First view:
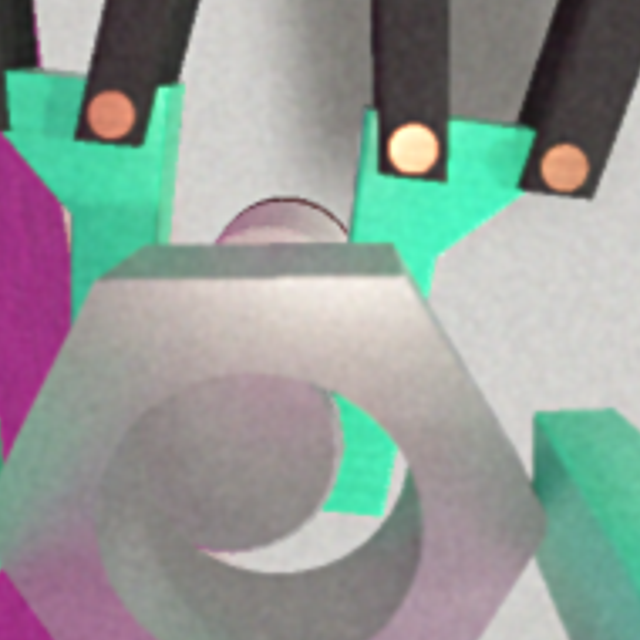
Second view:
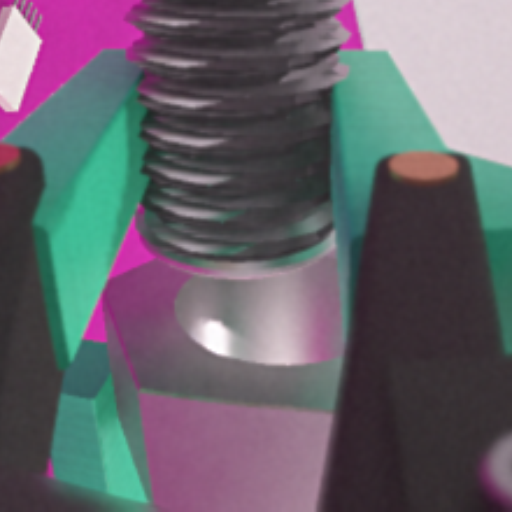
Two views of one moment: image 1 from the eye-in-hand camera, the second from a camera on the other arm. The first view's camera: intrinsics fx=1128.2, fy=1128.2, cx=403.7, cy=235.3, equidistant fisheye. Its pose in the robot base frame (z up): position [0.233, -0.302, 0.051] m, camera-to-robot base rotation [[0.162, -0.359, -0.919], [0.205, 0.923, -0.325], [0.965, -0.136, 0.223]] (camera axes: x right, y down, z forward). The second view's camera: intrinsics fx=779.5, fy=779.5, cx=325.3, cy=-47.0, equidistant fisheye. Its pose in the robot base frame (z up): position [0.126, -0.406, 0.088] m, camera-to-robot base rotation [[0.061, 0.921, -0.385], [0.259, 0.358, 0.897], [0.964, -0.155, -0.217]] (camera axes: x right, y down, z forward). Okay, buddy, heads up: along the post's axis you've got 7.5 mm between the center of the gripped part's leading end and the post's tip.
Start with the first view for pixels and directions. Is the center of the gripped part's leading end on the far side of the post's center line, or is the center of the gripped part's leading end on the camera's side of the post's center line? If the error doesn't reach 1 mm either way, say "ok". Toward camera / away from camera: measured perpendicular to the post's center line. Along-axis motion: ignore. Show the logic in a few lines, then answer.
The first view: leading end at [273, 450], post at [225, 449]
The second view: leading end at [284, 302], post at [240, 232]
Let g be the gap along the axis, d the offset away from the first view's camera, and s the offset to the right in the first view
s ≈ 4.5 mm
In the first view it looks -1.3 mm out along the axis: 0.32 g + 0.95 d - 0.06 s = -1.3
In the second view it looks 8.2 mm out along the axis: 0.9 g - 0.44 d - 0.03 s = 8.2
Solving: g = 7.5 mm, d = -3.6 mm
=> camera's side

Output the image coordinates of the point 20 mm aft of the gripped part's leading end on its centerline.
[258, 530]

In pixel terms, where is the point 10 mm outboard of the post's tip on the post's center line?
[214, 482]

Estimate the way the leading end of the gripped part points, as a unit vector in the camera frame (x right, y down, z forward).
[-0.05, -0.12, 0.99]

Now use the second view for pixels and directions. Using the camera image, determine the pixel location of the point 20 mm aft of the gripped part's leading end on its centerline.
[286, 432]

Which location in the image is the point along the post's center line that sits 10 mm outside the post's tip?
[243, 306]

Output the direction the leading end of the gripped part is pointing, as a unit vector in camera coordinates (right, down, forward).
[0.01, -0.99, -0.10]

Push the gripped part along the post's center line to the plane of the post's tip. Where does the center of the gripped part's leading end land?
[284, 244]

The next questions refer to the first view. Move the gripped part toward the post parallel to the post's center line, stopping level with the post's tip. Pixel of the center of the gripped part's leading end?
[278, 427]
